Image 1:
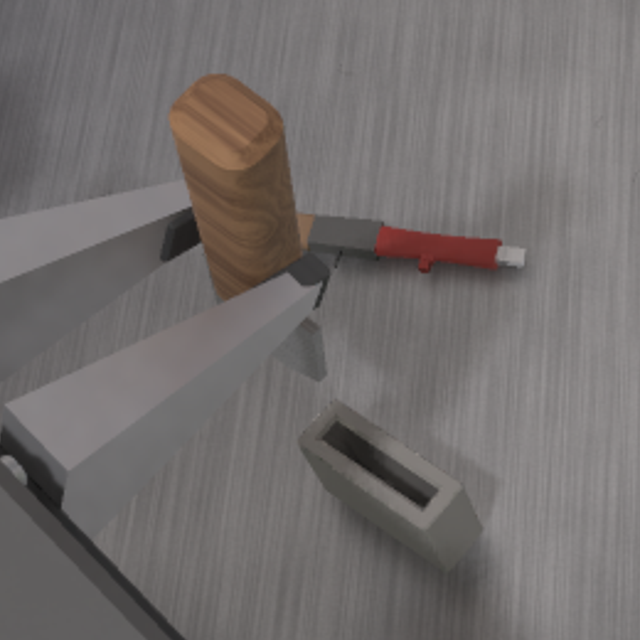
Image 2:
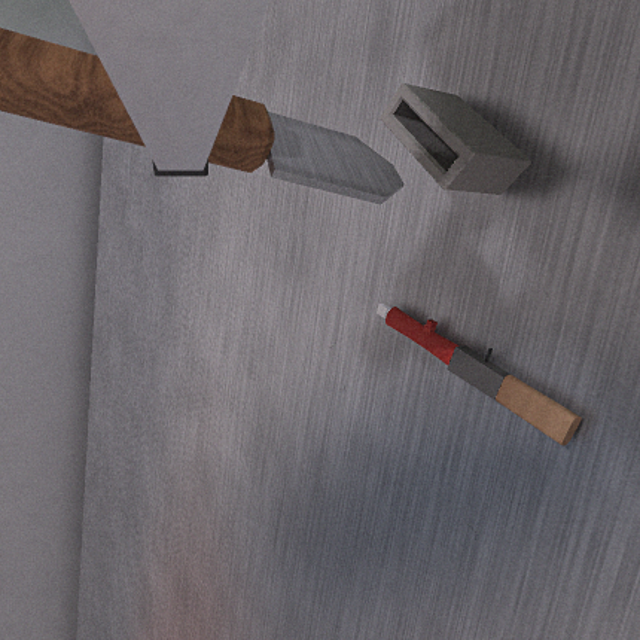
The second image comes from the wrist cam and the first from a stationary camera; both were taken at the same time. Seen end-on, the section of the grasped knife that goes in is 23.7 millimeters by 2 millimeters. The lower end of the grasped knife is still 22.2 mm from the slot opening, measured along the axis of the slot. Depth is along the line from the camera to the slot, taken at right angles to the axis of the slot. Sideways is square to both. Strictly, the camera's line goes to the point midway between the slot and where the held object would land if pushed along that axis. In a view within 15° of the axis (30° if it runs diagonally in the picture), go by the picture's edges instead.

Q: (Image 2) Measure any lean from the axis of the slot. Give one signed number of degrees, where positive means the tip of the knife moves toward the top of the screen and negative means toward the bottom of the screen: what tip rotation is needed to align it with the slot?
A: 7

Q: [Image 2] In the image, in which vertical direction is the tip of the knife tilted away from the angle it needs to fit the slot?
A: Down

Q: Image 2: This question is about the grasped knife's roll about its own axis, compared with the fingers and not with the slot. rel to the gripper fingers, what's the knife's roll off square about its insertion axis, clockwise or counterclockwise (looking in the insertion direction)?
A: counterclockwise

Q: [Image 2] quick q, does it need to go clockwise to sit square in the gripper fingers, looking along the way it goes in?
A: yes

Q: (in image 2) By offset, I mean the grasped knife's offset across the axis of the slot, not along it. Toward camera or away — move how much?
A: 17 mm away from the camera.

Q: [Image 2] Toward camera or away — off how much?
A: 17 mm toward the camera.

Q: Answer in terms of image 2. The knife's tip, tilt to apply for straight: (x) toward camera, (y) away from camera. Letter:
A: y

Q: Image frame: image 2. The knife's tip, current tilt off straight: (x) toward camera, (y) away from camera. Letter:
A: x

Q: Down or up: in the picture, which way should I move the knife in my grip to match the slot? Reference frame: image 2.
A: up

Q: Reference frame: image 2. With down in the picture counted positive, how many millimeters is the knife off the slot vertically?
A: 11 mm

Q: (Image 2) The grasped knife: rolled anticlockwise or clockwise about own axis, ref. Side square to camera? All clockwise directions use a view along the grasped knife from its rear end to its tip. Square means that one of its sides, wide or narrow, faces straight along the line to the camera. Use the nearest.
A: Clockwise

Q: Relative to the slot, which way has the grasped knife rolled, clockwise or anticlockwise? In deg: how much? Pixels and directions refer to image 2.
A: 1° anticlockwise
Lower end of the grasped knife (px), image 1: (275, 354)
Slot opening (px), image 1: (378, 462)
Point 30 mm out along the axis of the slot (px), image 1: (340, 393)
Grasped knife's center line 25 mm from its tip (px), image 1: (265, 306)
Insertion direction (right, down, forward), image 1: [0.02, 0.47, 0.88]
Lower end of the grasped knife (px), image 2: (397, 176)
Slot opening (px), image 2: (421, 133)
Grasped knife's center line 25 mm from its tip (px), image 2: (299, 149)
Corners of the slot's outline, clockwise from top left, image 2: (400, 99), (456, 156), (444, 171), (391, 114)
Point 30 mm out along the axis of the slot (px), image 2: (334, 119)
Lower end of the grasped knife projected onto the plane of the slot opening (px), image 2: (463, 183)
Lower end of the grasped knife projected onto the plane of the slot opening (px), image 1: (306, 407)

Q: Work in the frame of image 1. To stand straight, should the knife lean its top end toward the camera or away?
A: away
